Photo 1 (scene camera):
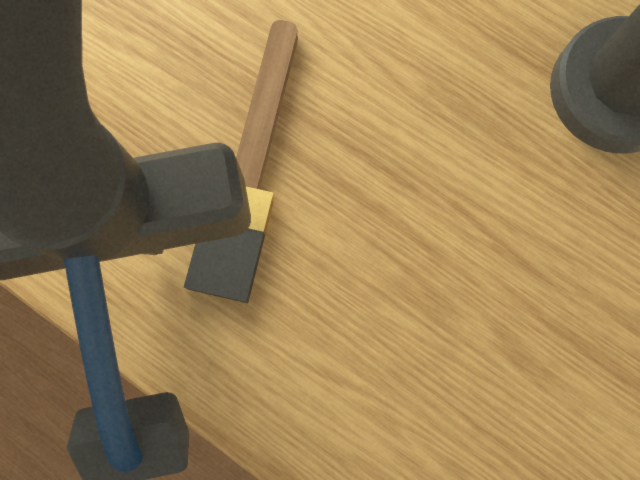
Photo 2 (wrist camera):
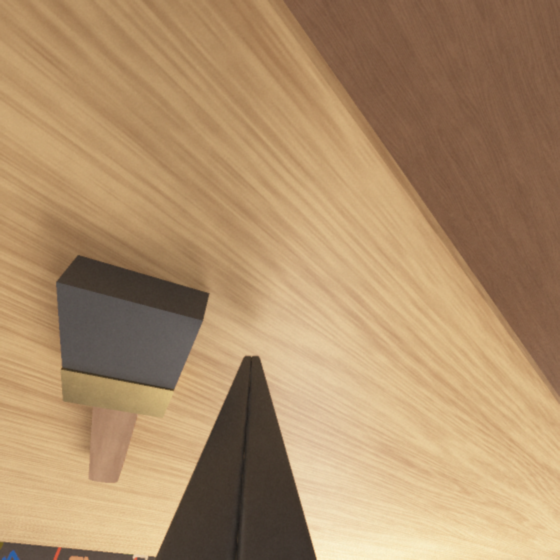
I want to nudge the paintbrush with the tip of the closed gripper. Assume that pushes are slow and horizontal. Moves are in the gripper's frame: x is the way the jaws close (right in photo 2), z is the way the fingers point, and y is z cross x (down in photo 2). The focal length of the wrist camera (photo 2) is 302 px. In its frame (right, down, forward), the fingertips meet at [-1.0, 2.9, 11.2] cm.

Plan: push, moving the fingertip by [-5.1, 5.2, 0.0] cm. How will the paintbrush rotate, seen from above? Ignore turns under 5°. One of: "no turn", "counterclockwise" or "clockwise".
no turn

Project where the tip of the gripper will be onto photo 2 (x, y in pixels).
[153, 419]
